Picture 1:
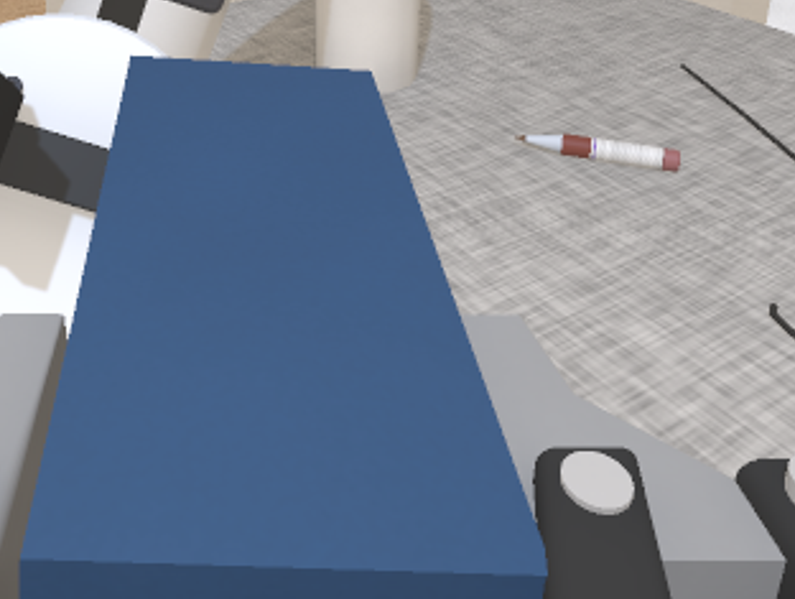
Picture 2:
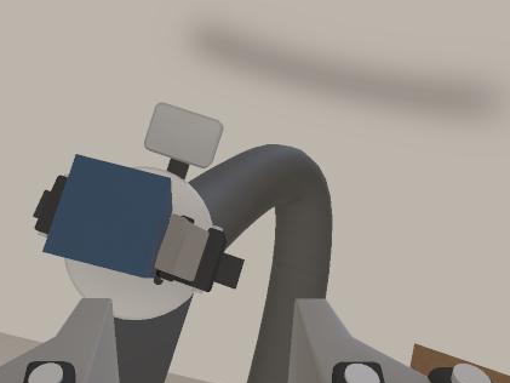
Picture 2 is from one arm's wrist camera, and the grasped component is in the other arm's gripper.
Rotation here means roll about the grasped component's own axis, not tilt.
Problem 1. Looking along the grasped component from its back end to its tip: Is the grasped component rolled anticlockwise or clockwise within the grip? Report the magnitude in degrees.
5.2° clockwise
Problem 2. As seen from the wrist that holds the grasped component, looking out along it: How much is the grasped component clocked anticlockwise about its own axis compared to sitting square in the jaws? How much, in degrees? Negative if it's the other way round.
-5.2
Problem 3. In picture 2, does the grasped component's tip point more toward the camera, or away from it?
toward
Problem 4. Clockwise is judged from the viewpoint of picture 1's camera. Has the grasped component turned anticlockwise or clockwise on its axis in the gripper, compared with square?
clockwise
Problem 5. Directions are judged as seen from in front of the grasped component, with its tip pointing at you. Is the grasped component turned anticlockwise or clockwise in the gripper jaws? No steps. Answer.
anticlockwise
